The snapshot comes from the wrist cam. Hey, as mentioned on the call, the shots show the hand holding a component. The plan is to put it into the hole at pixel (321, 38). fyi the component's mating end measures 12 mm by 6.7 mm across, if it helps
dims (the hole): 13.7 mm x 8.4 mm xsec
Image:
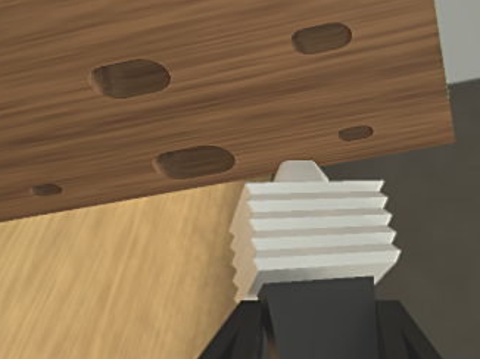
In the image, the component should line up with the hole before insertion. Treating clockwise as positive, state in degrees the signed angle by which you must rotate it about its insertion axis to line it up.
-29°

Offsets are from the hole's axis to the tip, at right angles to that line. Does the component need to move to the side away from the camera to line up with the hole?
No

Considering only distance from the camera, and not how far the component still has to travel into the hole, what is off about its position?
It is too far from the camera

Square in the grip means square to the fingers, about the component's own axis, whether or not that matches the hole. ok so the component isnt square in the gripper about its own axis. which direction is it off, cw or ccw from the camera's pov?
cw

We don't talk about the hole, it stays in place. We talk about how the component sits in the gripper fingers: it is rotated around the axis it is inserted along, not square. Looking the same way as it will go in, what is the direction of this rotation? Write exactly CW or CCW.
CW

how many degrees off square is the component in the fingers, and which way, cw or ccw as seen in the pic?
15° cw

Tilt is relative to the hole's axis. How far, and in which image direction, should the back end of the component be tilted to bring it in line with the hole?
6° to the left

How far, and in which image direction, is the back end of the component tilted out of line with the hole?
6° to the right

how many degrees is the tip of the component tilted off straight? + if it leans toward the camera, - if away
+5°

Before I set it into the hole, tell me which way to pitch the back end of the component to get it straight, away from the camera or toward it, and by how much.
Toward the camera by 5°

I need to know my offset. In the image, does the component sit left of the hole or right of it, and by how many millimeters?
Left of it, 6.2 mm

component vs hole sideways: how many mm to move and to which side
6.2 mm, right

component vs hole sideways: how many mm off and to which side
6.2 mm, left
